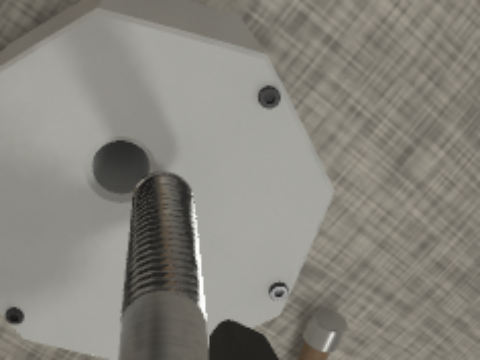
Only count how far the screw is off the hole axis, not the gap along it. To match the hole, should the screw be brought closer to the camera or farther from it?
Closer
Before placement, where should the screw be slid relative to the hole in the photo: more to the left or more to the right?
It should be slid more to the left.
